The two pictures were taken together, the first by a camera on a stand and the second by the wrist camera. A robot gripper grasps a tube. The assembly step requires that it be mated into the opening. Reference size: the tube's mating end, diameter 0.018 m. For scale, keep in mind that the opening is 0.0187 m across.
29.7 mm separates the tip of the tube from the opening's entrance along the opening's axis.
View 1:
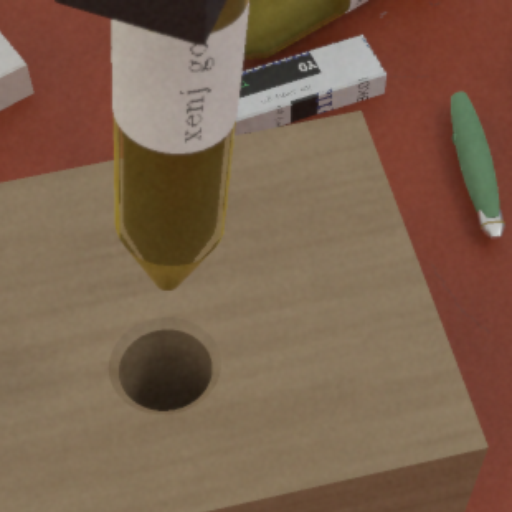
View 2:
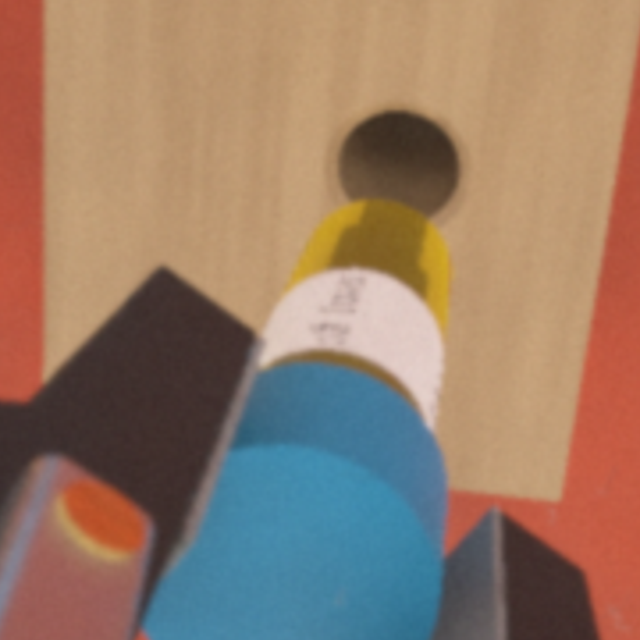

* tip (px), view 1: x=167, y=280
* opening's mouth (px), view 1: x=164, y=365
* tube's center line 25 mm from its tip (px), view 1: x=171, y=186
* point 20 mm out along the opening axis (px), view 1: x=156, y=310
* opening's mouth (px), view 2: x=397, y=172
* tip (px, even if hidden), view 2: x=388, y=233
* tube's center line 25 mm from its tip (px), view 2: x=369, y=297
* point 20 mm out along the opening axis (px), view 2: x=387, y=223
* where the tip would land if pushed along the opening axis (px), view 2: x=404, y=156
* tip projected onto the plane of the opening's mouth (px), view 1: x=178, y=365
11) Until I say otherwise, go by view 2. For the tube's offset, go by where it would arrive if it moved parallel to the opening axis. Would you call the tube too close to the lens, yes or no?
Yes
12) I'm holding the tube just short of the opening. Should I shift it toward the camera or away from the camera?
I should shift it away from the camera.
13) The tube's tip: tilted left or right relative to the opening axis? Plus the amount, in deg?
1° right
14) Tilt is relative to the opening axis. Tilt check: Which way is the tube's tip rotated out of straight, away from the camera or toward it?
The tip is rotated 6° away from the camera.
